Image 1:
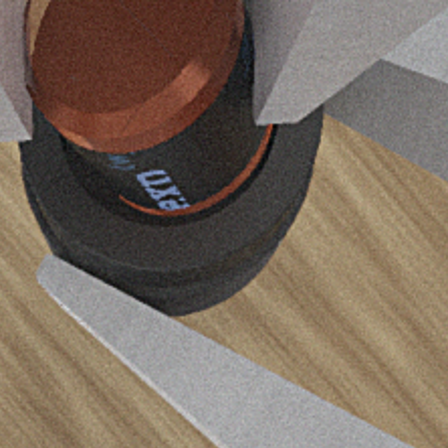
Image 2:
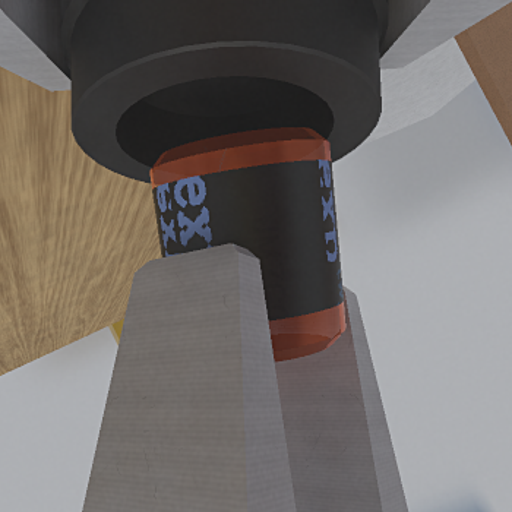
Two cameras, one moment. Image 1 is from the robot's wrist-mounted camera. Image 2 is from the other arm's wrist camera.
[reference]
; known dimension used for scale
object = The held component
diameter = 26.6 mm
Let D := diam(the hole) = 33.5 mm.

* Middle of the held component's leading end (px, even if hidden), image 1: (184, 130)
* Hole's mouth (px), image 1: (167, 115)
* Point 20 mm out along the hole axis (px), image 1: (170, 50)
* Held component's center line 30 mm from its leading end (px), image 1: (118, 17)
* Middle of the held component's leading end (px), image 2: (236, 145)
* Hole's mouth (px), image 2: (223, 135)
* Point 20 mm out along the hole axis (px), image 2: (226, 261)
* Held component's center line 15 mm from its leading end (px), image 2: (248, 247)
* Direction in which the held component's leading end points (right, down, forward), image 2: [-0.14, -0.97, -0.18]
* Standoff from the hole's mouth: 3.5 mm
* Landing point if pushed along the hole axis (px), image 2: (235, 122)
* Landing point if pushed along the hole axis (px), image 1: (183, 139)
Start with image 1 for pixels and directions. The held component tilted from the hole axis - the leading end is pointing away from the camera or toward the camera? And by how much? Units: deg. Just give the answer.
Toward, 2°
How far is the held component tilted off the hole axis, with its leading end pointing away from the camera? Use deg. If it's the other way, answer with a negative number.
-2
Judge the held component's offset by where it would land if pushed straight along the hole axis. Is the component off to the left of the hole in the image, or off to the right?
It's off to the right.
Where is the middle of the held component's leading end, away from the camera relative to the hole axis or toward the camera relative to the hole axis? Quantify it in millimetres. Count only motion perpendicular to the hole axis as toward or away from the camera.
Toward, 3.5 mm
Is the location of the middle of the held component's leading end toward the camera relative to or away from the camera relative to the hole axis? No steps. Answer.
Toward
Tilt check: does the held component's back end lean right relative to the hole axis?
No
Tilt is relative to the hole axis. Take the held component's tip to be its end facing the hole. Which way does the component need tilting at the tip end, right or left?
Left
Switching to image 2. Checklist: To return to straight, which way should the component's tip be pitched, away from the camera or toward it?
The tip should be pitched 16° away from the camera.
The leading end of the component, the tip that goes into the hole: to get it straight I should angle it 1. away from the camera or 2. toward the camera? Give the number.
1
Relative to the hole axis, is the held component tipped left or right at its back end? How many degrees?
Right, 6°
